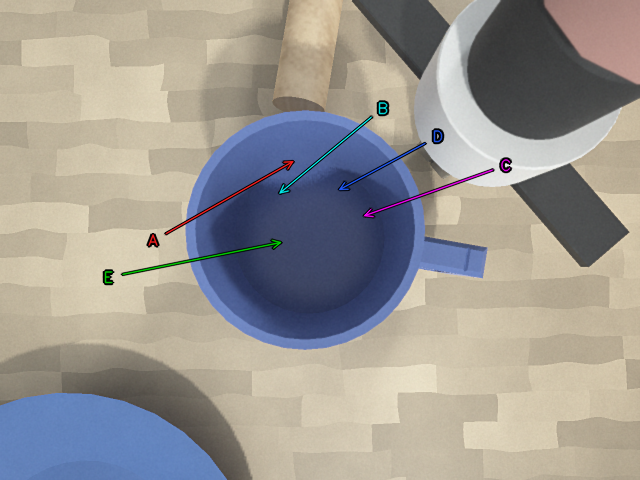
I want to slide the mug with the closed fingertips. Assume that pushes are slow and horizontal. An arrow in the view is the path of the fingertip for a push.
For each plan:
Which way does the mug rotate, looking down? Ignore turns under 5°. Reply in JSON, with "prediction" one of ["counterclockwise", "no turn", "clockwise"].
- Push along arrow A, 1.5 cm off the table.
{"prediction": "clockwise"}
